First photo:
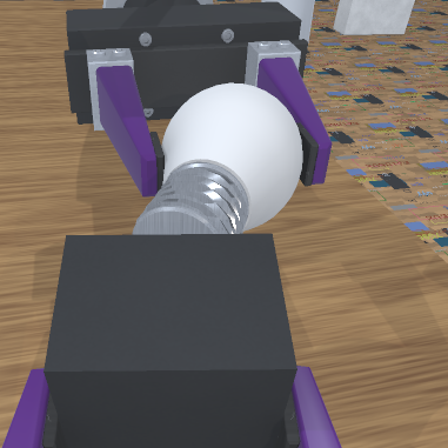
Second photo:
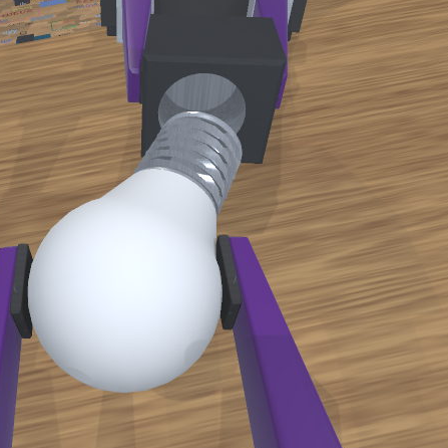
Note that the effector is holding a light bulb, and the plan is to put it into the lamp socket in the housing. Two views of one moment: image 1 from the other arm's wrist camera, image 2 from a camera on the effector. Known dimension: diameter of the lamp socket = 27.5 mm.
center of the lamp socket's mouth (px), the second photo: (201,114)
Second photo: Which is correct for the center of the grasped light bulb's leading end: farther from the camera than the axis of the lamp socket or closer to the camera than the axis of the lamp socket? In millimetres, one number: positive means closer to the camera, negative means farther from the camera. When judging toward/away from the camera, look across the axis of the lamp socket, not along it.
-1.9
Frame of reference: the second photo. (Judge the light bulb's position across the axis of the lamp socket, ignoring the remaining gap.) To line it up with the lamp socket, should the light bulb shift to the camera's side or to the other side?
the camera's side
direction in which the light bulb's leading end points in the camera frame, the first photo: [-0.32, 0.65, -0.69]
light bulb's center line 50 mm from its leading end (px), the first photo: (227,166)
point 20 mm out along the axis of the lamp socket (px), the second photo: (202,149)
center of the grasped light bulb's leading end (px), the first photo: (177,253)
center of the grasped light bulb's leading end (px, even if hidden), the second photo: (201,145)
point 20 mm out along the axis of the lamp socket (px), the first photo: (176,233)
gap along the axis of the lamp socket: 14.8 mm
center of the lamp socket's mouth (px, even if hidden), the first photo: (177,291)
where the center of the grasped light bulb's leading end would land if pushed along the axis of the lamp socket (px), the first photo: (177,297)
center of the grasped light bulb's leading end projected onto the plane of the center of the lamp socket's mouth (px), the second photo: (200,119)
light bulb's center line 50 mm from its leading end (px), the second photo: (132,276)
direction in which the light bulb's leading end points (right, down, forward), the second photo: [0.43, -0.71, 0.56]
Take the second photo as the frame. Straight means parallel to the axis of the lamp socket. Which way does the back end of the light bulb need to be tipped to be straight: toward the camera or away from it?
The back end needs to be tipped toward the camera.
